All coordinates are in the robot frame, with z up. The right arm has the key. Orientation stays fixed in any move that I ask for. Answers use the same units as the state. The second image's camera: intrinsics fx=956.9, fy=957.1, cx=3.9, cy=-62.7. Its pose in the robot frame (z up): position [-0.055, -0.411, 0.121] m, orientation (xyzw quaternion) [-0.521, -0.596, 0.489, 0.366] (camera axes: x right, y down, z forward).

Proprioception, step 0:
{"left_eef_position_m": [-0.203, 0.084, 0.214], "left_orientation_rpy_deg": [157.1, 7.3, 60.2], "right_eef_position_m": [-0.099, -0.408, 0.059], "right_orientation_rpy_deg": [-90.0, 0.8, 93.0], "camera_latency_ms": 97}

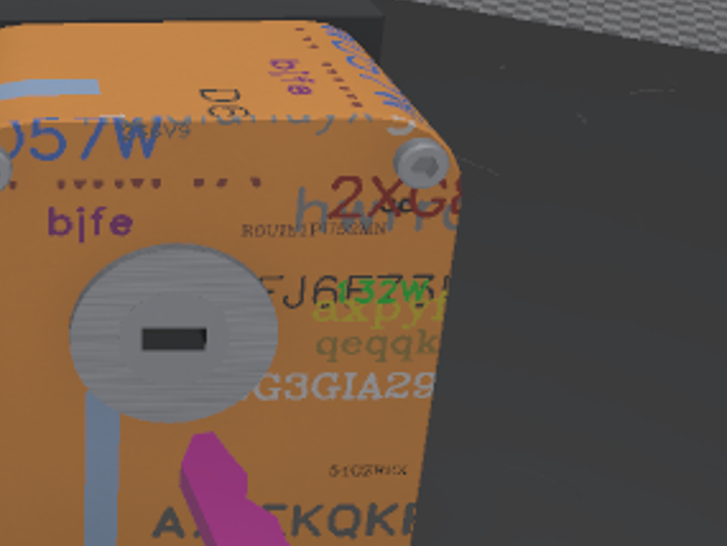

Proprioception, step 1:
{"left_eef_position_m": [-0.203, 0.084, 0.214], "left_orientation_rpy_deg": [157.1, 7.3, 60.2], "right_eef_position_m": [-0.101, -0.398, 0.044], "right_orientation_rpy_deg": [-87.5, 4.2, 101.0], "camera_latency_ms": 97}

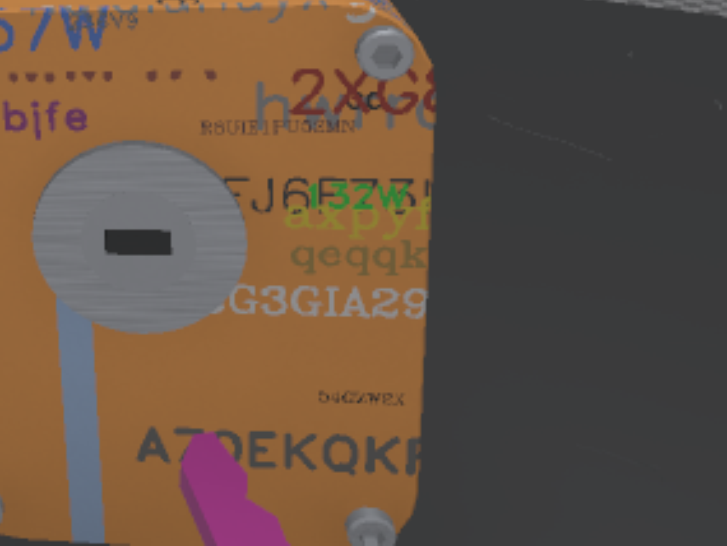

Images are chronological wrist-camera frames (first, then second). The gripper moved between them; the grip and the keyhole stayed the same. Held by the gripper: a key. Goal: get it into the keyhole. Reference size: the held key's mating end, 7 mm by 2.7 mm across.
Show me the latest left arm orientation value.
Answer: [157.1, 7.3, 60.2]

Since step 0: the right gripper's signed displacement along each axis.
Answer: [-0.002, 0.010, -0.015]

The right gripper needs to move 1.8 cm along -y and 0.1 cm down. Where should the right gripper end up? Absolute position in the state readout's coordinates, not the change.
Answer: [-0.101, -0.416, 0.043]
